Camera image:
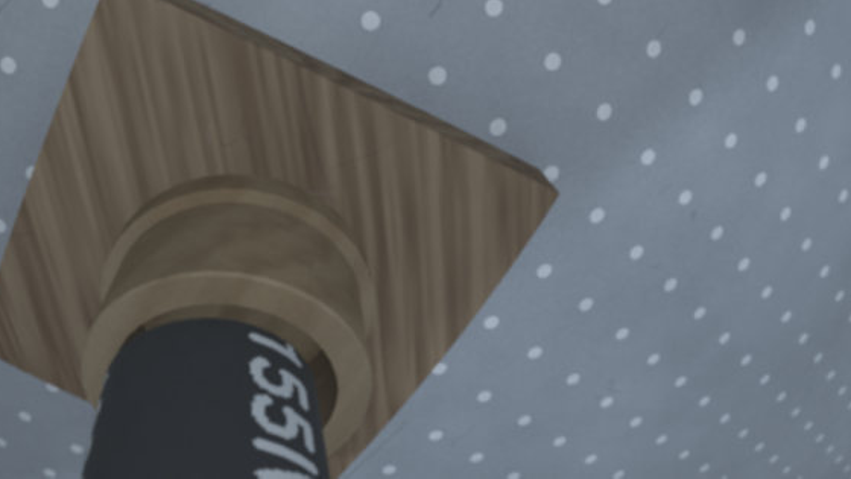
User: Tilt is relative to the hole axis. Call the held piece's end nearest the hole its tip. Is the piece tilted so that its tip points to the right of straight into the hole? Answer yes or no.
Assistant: no
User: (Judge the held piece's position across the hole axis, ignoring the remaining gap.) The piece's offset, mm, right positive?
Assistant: -1.6 mm
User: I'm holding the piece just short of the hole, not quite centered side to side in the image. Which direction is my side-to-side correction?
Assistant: Rightward.
